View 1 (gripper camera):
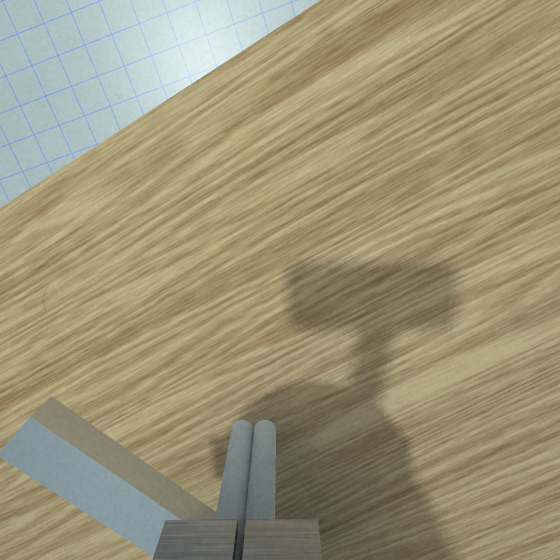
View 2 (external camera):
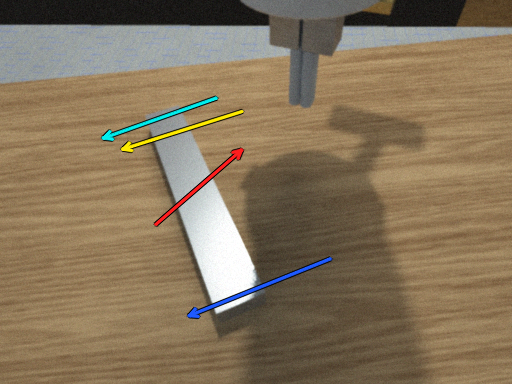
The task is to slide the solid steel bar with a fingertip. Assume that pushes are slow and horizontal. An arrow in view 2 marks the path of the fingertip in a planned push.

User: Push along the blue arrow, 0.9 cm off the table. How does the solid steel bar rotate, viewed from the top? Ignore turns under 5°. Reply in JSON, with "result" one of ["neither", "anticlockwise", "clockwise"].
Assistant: {"result": "clockwise"}
